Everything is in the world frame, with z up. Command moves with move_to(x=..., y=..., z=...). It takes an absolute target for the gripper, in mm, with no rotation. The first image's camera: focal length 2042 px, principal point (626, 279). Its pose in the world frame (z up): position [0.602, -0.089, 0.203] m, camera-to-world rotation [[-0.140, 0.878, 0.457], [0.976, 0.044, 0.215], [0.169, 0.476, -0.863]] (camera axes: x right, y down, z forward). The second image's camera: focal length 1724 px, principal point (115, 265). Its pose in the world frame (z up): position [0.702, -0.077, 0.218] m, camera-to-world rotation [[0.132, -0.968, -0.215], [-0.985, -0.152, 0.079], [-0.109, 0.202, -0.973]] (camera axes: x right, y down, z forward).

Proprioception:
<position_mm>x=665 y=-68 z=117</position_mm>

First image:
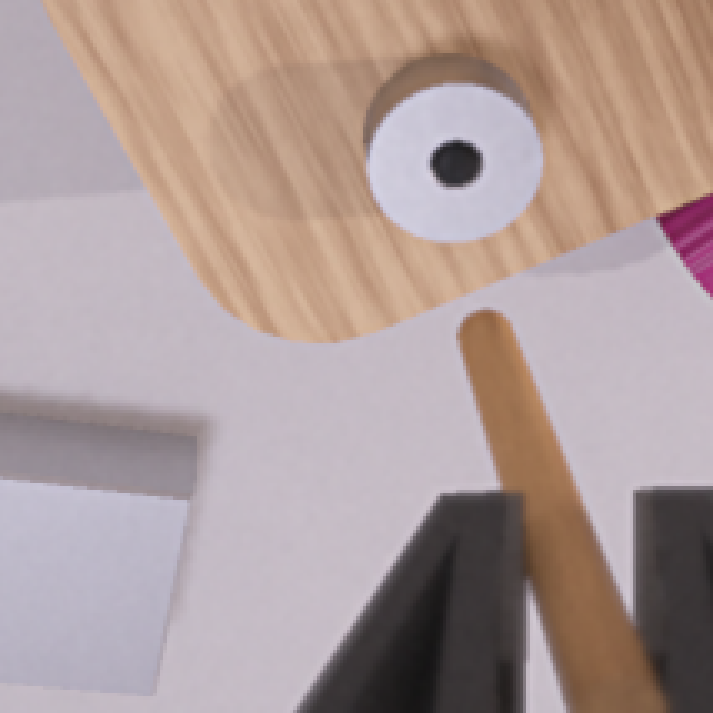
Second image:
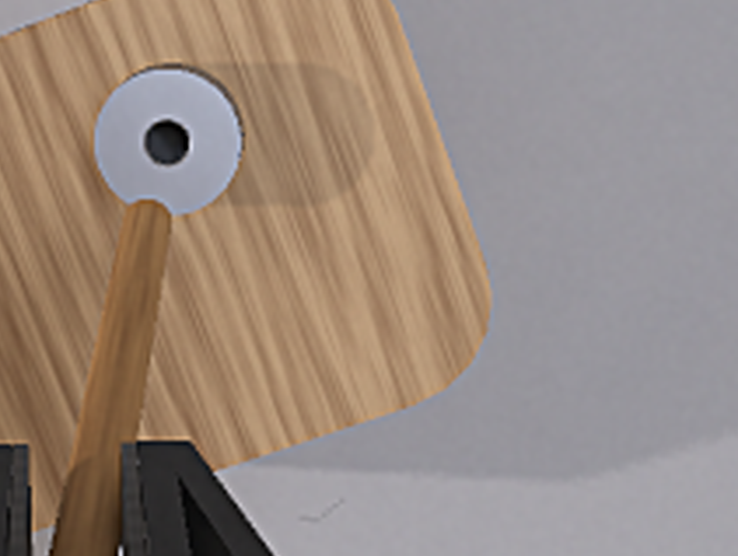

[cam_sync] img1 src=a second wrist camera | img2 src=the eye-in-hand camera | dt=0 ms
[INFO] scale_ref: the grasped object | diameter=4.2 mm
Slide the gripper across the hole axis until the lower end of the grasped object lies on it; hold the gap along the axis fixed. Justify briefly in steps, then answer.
Now at x=665 y=-68 z=117
Move by x=2 y=1 z=0
x: 665 + 2 = 667
y: -68 + 1 = -67
z: 117 + 0 = 117
So: move_to(x=667, y=-67, z=117)
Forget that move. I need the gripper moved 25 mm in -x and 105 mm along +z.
move_to(x=640, y=-68, z=222)
